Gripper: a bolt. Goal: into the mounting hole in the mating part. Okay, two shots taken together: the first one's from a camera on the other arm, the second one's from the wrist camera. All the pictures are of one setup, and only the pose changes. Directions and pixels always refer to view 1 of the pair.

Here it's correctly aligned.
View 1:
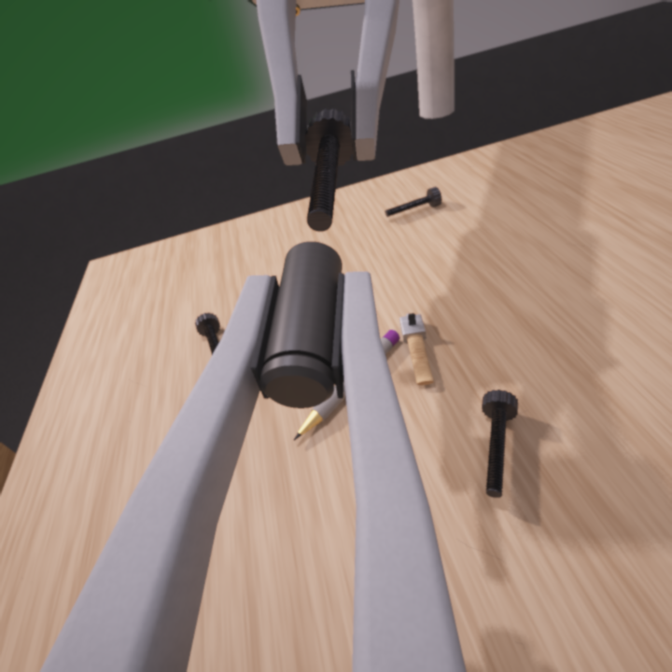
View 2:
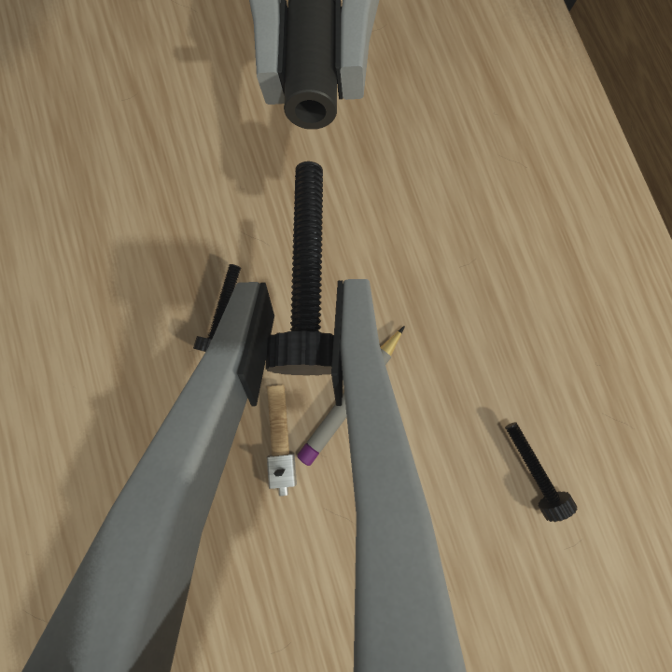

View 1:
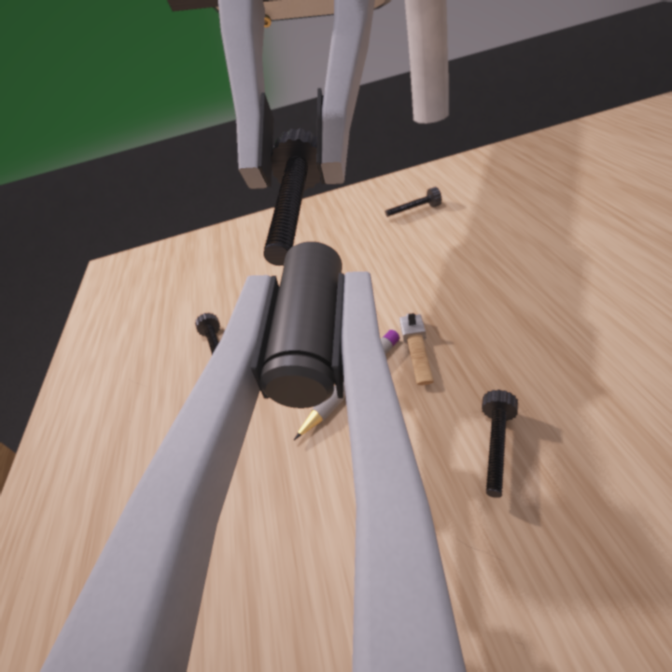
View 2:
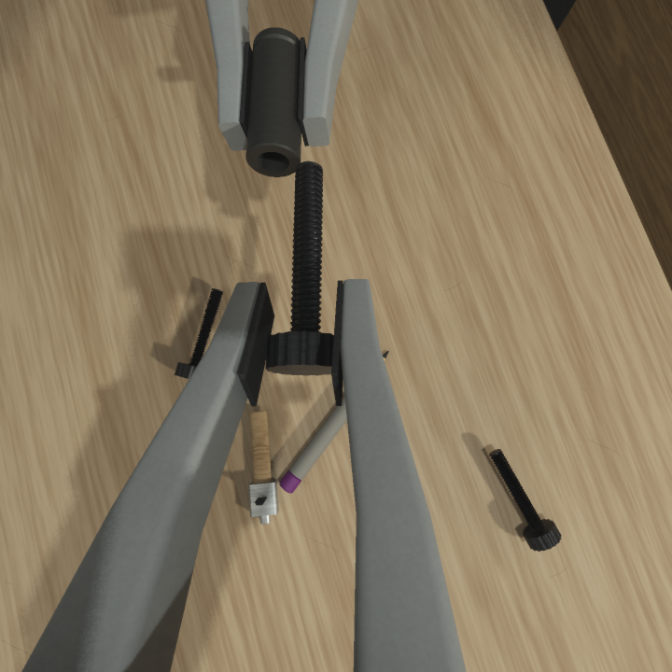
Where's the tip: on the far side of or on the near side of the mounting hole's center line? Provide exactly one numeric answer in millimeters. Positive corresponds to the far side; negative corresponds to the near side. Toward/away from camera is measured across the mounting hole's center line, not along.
3
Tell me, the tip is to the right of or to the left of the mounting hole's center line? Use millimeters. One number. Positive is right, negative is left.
-10
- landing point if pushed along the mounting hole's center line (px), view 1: (275, 263)
